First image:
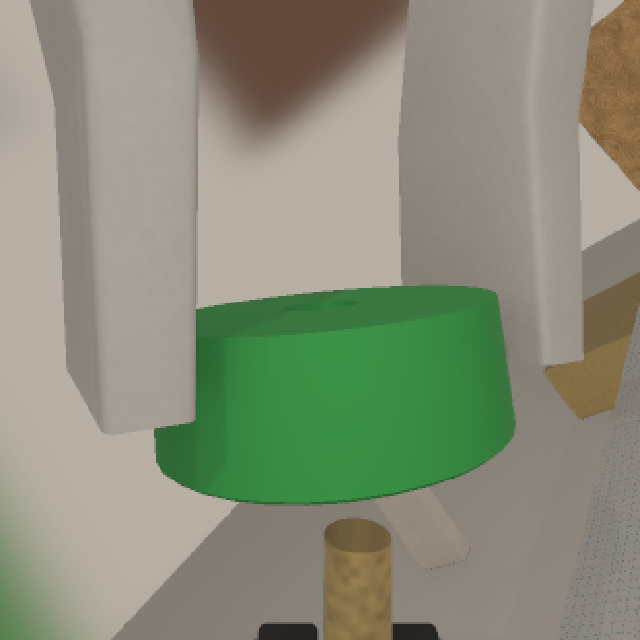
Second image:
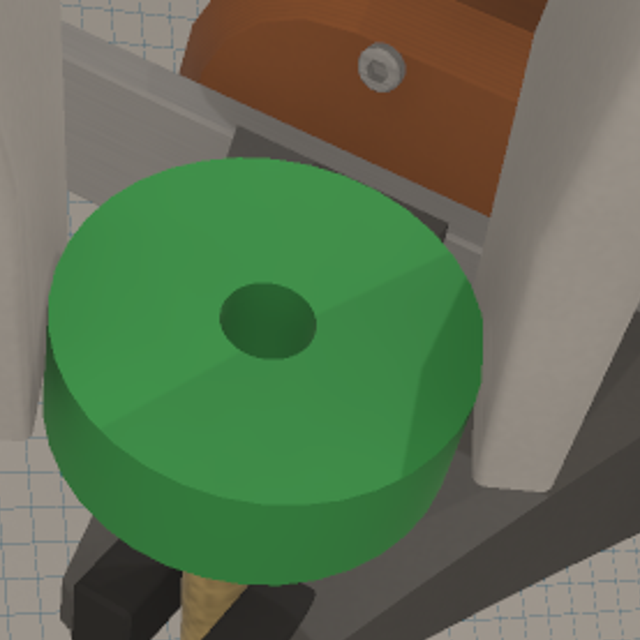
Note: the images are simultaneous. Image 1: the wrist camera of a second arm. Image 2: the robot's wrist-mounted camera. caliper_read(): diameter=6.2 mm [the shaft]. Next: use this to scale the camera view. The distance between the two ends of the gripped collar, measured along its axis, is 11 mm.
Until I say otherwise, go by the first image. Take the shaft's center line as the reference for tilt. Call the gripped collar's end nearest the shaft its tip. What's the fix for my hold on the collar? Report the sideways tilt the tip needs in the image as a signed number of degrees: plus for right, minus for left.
-7°
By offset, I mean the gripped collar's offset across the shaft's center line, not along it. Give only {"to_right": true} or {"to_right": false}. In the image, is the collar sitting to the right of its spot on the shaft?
{"to_right": false}
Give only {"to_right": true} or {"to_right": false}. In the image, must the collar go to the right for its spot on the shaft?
{"to_right": true}
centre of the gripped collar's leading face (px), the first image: (333, 426)
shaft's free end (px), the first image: (357, 535)
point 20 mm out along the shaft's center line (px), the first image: (358, 312)
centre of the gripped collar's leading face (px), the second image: (248, 410)
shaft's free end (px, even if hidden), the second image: (221, 469)
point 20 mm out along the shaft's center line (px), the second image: (230, 301)
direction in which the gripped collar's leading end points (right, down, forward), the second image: [-0.08, 0.51, 0.86]
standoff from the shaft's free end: 9.4 mm
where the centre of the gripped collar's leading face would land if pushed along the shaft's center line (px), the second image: (242, 484)
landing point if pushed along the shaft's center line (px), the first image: (331, 532)
